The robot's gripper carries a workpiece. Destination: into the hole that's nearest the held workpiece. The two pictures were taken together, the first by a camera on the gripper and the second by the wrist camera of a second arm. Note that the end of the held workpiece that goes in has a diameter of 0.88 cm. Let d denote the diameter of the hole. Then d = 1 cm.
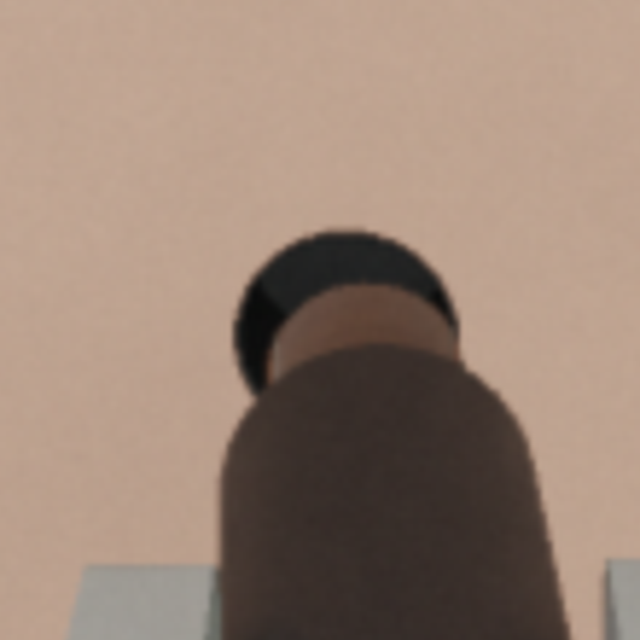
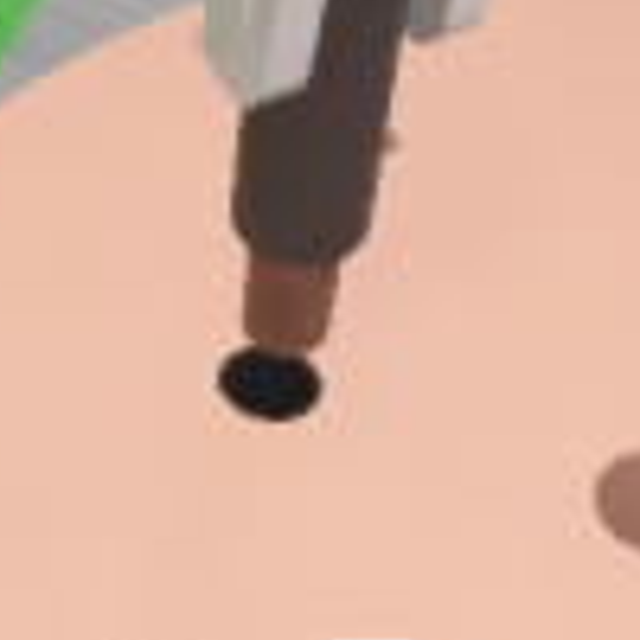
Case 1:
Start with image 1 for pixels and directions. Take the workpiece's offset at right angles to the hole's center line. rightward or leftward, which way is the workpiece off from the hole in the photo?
rightward

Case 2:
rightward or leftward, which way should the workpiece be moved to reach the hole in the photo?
leftward

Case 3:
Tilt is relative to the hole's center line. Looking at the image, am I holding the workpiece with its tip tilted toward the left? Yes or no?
Yes

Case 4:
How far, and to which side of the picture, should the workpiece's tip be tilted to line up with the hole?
2° to the right

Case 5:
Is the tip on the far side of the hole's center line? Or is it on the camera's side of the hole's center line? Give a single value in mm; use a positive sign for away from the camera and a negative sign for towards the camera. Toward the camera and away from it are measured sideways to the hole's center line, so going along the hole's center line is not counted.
-2.0

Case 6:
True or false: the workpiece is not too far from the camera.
True
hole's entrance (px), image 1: (346, 337)
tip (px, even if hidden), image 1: (365, 374)
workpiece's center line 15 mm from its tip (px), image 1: (378, 497)
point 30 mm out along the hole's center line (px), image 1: (338, 583)
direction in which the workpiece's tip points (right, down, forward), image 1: [-0.03, -0.27, 0.96]
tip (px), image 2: (285, 325)
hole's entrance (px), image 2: (269, 382)
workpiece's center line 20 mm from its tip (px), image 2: (305, 175)
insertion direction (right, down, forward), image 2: [-0.04, 0.68, 0.74]
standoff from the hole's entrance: 10.6 mm
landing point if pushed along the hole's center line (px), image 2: (272, 398)
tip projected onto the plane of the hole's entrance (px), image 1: (366, 298)

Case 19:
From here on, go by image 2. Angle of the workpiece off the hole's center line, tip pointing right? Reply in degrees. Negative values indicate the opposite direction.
2

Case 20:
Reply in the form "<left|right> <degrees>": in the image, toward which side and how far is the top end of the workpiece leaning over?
left 2
